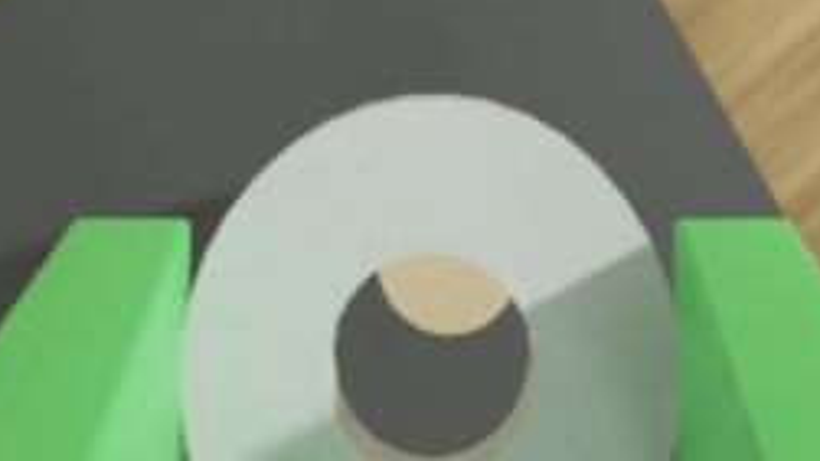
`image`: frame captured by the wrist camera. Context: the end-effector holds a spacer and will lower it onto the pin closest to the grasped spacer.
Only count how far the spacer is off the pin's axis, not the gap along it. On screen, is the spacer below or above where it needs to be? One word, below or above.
below
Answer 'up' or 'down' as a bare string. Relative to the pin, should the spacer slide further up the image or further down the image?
up
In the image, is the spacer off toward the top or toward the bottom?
Bottom
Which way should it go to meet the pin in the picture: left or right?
Right
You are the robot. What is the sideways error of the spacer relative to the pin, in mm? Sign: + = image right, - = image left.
-1.3 mm
